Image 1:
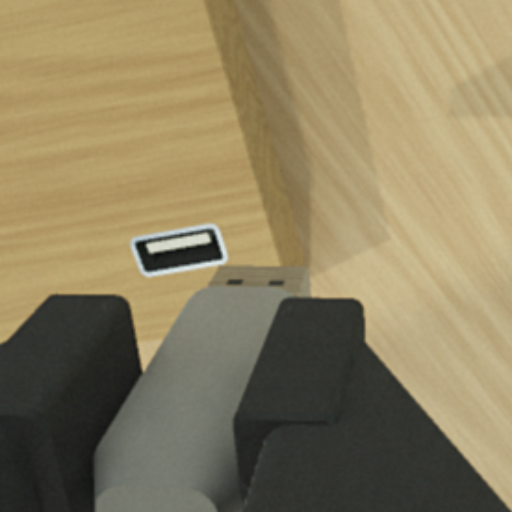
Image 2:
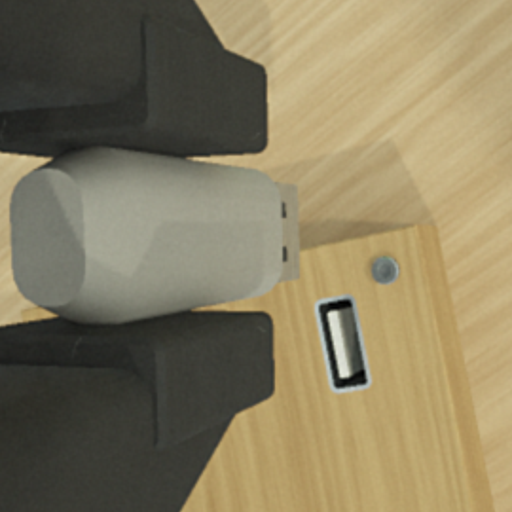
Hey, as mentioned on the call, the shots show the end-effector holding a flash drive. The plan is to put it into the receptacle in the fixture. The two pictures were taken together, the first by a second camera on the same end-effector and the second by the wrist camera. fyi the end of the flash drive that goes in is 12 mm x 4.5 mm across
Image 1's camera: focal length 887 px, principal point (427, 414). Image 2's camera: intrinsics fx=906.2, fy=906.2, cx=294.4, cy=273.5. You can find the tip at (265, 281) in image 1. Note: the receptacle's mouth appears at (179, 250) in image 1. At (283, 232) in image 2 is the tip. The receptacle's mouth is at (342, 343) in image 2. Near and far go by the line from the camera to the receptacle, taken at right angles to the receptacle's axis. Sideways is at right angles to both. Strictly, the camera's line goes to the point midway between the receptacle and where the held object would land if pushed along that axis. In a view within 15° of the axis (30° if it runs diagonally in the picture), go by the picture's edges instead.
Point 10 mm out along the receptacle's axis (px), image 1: (161, 277)
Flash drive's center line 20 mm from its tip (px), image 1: (233, 351)
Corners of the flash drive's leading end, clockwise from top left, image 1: (218, 264), (309, 265), (311, 297), (222, 296)
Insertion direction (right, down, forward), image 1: [0.01, -0.53, 0.85]
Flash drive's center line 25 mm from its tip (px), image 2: (195, 234)
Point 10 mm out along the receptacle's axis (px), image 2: (321, 352)
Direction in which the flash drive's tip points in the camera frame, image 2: [0.34, -0.05, 0.94]
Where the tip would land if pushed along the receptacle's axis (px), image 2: (323, 232)
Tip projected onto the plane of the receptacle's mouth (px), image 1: (284, 235)

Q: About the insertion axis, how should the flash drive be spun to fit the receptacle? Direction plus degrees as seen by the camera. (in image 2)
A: CCW 11°

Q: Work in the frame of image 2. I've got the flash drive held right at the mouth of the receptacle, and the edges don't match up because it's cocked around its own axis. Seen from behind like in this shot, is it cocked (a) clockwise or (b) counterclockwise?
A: a

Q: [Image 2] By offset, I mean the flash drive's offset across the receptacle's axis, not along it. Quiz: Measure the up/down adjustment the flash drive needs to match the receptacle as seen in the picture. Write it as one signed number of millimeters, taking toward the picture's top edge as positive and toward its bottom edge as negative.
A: -16.3 mm

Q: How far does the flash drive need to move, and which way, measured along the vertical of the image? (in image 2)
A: 16.3 mm toward the bottom

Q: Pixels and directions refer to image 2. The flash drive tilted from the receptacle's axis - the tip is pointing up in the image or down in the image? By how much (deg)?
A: 1° up

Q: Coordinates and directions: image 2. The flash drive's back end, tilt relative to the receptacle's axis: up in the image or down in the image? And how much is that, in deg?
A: 1° down

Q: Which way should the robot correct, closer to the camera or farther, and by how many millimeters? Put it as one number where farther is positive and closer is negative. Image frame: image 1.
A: +10.8 mm

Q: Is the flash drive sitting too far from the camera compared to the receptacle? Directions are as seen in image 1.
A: No
